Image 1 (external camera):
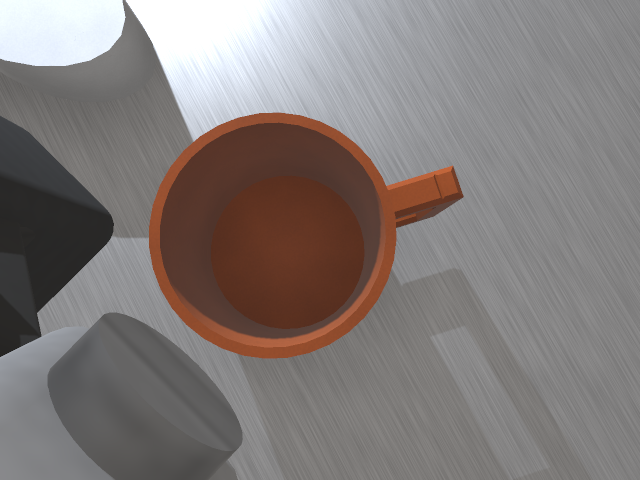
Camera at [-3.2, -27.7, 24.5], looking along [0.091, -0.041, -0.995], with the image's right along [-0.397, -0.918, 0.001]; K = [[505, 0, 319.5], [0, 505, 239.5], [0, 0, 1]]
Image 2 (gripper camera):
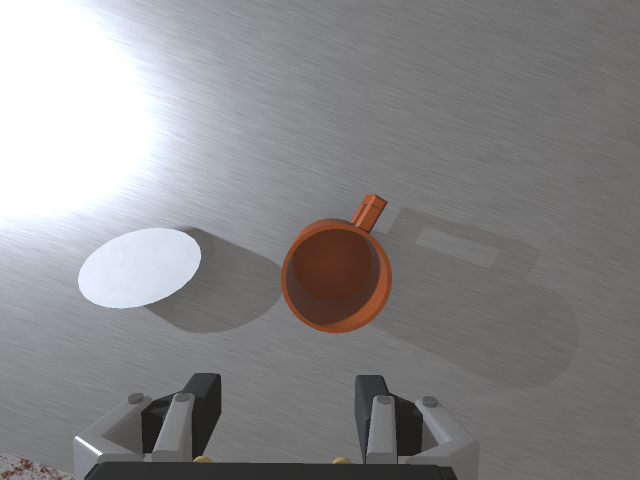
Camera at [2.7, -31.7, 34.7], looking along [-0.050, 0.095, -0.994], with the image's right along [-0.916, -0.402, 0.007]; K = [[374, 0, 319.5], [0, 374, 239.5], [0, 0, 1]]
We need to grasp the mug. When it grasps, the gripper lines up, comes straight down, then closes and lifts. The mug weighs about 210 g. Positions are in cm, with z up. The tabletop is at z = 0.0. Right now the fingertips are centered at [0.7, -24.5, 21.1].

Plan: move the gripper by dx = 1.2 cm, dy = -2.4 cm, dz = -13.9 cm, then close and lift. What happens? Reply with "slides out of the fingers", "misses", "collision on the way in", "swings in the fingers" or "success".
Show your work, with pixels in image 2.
Open fingertips: [266, 263] and [334, 263]
Their height above the table: 7.2 cm
Way in: clear.
The fingers overlap it by 0.9 cm from their tips.
Width at the pads: 0.7 cm
Once gripped, the pads press on it head-on.
Weight: about 210 g
Center of mass: [337, 261], 4.0 cm horizontally from the middle of where it's gripped
The pads can hold that.
Answer: success

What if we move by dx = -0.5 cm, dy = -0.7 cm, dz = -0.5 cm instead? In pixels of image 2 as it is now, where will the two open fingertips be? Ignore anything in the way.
[244, 377] and [373, 378]

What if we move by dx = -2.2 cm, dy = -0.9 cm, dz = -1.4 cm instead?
[287, 378] and [408, 379]

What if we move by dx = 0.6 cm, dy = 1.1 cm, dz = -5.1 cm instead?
[228, 357] and [326, 358]

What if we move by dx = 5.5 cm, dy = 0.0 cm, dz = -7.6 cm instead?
[166, 289] and [254, 290]
